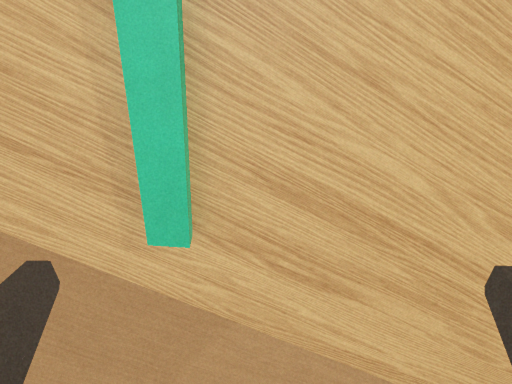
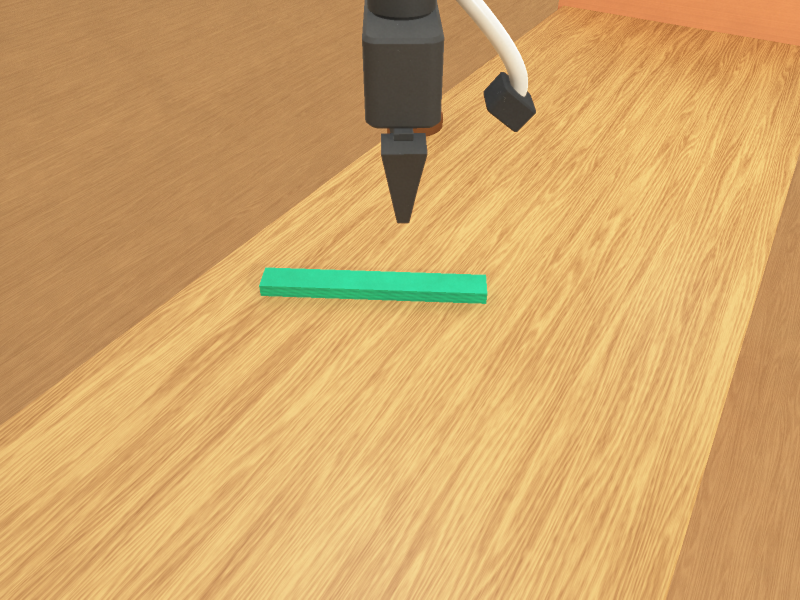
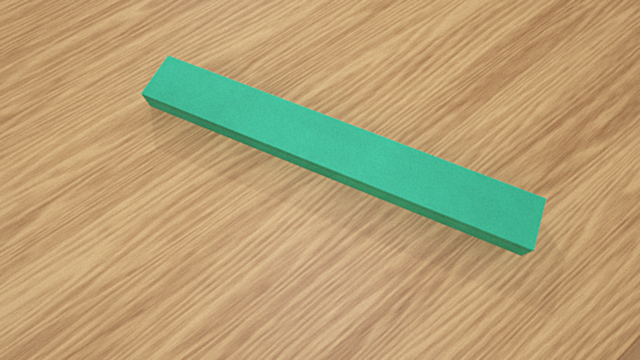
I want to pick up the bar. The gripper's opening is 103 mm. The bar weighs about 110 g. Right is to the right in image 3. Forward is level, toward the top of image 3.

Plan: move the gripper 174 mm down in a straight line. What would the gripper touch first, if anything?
The bar
